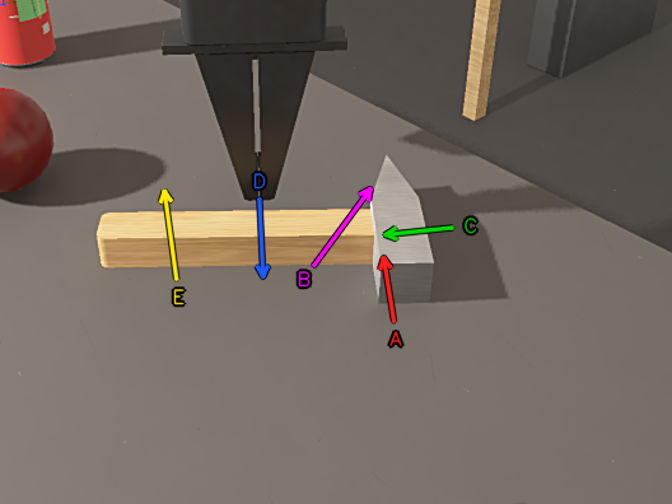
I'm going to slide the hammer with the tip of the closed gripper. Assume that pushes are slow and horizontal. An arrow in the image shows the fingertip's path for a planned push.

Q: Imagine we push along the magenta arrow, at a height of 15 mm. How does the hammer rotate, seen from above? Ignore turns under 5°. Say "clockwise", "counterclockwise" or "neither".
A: clockwise
